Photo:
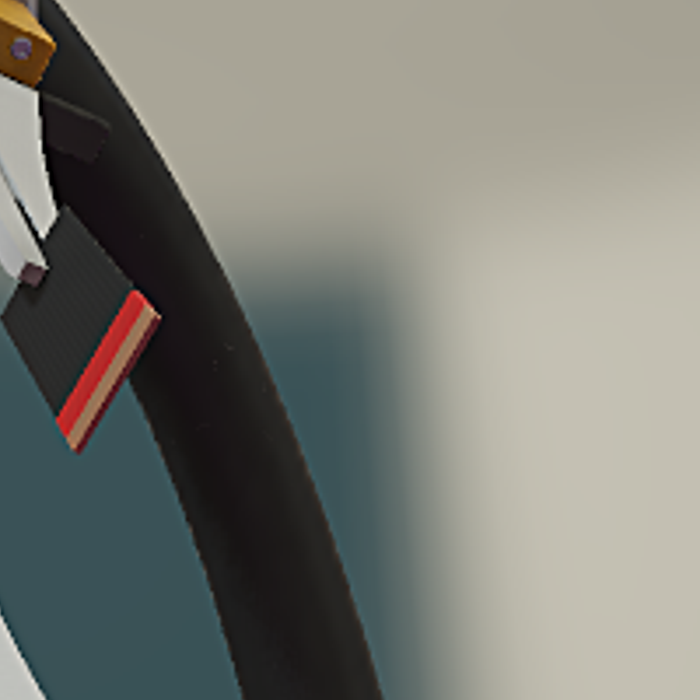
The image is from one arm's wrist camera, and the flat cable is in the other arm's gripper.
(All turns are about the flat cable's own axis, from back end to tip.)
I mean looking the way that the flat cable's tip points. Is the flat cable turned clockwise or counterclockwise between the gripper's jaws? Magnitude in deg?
3° counterclockwise
